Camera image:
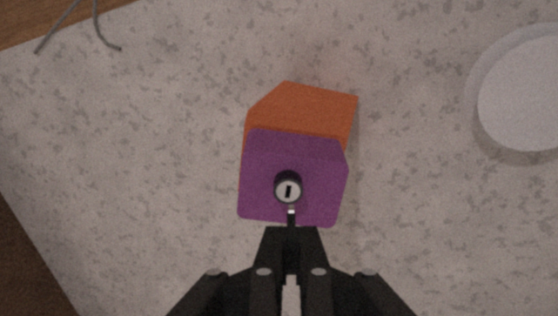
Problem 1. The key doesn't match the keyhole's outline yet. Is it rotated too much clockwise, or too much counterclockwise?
It's rotated too much counterclockwise.
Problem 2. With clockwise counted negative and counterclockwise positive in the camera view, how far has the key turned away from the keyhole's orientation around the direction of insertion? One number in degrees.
+9°
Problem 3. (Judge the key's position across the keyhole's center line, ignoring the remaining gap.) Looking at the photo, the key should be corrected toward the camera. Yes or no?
No
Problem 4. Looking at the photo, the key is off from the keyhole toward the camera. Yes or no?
Yes
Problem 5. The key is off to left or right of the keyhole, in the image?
Right
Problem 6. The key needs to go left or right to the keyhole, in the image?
Left
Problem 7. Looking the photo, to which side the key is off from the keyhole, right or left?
Right
